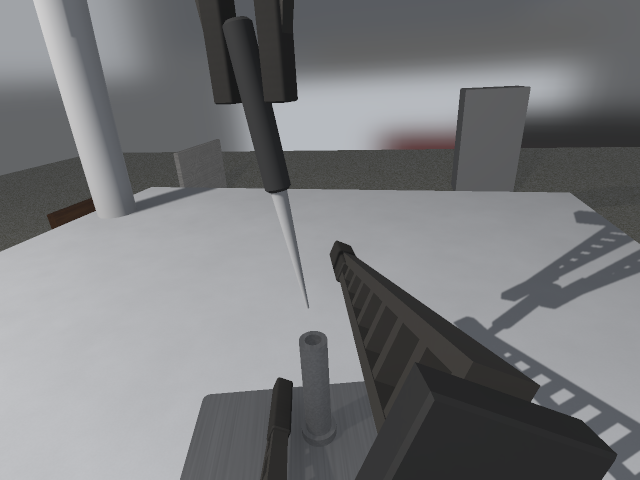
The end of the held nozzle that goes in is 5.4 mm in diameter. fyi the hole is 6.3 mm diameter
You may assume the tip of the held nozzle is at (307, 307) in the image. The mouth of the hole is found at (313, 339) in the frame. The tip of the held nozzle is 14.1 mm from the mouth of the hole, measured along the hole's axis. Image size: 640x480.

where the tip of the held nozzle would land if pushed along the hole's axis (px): (310, 339)
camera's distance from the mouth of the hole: 14.3 cm
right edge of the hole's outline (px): (321, 339)
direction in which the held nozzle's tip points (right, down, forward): [0.21, 0.92, 0.33]
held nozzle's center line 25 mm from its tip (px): (291, 243)
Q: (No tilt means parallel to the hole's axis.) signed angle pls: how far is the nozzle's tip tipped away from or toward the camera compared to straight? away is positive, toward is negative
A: -5°
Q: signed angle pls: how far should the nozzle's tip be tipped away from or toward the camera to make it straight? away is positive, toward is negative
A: +5°
